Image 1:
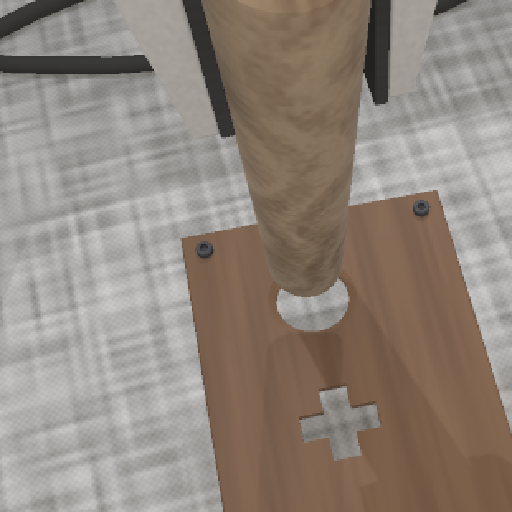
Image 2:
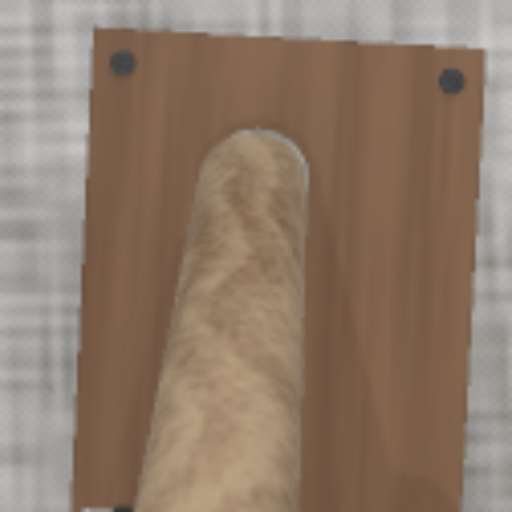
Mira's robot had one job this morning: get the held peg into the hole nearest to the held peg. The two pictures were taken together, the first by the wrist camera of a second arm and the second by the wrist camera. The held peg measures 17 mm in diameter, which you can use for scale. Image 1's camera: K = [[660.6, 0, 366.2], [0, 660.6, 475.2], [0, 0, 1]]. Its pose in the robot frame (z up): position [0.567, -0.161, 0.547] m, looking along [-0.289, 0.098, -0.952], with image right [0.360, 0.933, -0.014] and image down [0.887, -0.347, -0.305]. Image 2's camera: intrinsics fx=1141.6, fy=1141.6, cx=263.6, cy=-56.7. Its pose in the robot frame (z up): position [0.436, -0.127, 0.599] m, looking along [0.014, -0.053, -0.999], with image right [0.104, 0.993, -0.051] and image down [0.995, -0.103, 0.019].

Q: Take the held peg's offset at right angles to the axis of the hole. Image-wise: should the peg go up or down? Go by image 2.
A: Down

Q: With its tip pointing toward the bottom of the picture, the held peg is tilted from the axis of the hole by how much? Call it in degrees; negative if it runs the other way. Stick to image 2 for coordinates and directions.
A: -19

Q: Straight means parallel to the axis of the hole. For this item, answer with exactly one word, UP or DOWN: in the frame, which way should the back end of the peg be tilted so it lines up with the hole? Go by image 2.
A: UP
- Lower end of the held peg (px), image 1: x=305, y=259
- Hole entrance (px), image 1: x=312, y=297
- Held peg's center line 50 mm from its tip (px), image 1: x=297, y=151
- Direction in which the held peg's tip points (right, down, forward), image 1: [-0.07, 0.00, 1.00]
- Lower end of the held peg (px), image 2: x=253, y=181
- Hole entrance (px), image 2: x=257, y=182
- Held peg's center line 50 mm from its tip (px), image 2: x=228, y=409
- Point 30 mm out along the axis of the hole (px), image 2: x=244, y=230
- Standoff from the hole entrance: 11 mm
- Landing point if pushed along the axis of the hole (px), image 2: x=257, y=166
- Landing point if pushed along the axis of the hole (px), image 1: x=310, y=288

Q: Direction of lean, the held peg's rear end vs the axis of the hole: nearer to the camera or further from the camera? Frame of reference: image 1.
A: Nearer
